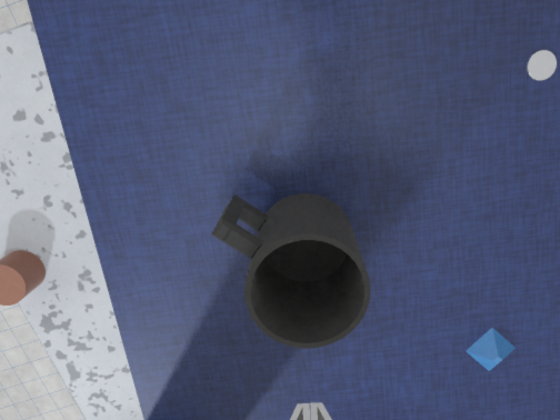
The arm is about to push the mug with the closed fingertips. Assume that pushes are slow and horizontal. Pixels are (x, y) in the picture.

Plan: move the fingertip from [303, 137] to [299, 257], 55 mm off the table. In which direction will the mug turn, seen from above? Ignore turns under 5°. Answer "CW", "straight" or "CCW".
straight
